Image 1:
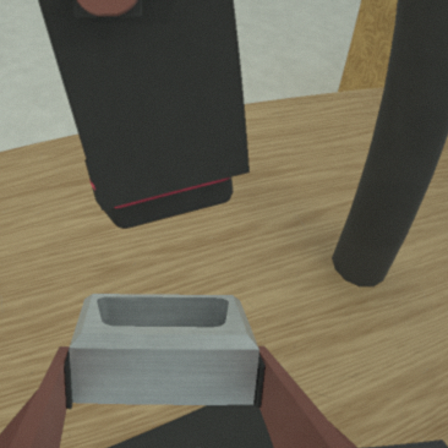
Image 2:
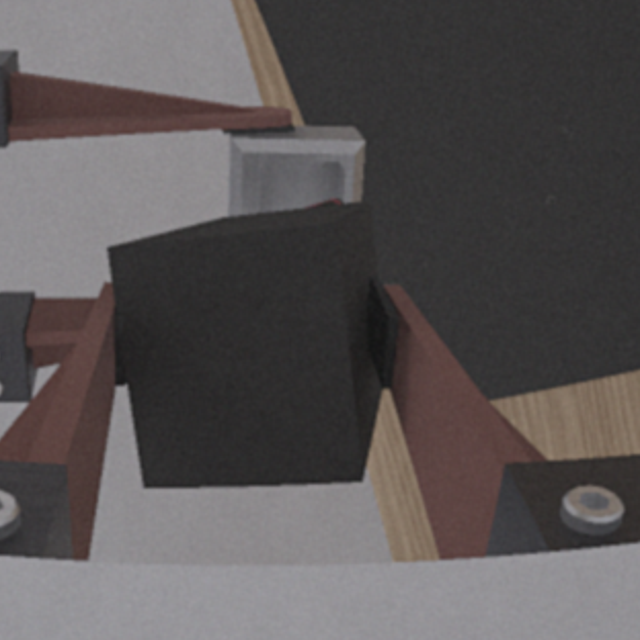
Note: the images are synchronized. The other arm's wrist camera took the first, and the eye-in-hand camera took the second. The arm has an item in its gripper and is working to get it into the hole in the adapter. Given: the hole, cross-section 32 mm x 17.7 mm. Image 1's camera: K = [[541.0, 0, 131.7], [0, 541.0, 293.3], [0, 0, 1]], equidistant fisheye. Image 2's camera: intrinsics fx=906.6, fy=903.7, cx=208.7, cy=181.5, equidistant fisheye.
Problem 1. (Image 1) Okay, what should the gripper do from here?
Swing the item's back end 10 degrees to the right and 17 degrees further from the camera, pivoting on its tip. Twist it 11 degrees clockwise, as seen from its back end. Move the item 0.7 mm to the left. Then guide it straight in.
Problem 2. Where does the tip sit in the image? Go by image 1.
(168, 199)
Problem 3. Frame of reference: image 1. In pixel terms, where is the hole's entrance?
(163, 311)
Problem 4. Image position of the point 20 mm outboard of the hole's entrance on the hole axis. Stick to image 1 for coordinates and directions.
(164, 226)
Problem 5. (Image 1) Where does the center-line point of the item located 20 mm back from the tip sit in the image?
(151, 113)
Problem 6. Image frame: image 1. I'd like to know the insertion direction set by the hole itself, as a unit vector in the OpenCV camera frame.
[0.00, 0.93, 0.36]
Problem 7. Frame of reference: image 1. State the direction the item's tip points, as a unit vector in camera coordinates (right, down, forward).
[0.20, 0.78, 0.59]
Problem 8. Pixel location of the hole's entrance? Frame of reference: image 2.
(300, 234)
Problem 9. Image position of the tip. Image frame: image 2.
(313, 283)
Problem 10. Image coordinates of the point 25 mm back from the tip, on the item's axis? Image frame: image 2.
(286, 310)
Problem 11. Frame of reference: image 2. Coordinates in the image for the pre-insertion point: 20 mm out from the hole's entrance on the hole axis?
(310, 268)
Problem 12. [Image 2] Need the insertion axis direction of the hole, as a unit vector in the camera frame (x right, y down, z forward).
[0.00, -0.27, 0.96]
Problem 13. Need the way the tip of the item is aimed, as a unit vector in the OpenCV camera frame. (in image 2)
[0.28, -0.06, 0.96]
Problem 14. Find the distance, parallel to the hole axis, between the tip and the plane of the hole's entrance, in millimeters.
26.0 mm
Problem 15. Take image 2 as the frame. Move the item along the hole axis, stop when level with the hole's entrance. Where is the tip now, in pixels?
(299, 237)
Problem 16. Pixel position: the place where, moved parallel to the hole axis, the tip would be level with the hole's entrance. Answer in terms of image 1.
(166, 311)
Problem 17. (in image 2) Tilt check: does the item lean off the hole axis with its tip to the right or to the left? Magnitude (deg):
Right, 12 degrees
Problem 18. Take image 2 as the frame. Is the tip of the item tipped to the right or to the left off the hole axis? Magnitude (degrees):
Right, 12 degrees
